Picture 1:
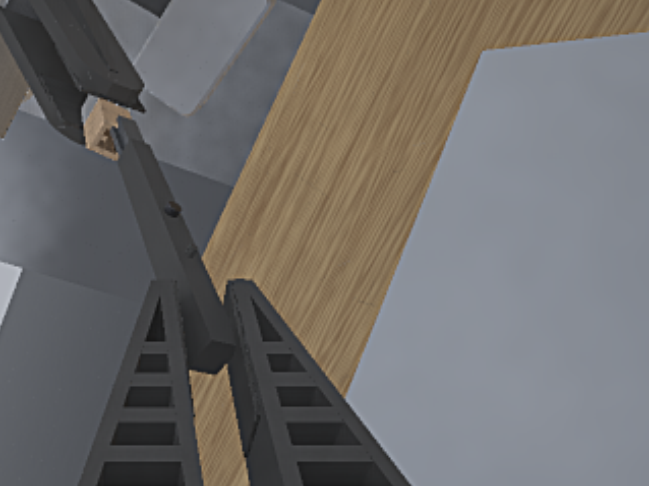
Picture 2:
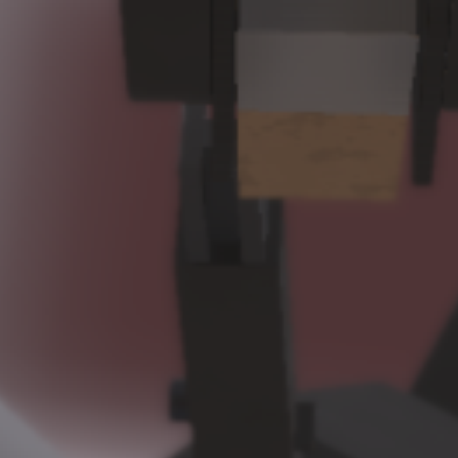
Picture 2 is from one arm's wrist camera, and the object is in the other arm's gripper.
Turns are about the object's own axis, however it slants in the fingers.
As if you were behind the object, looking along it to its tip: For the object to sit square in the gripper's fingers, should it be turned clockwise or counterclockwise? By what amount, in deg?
Counterclockwise, 27°
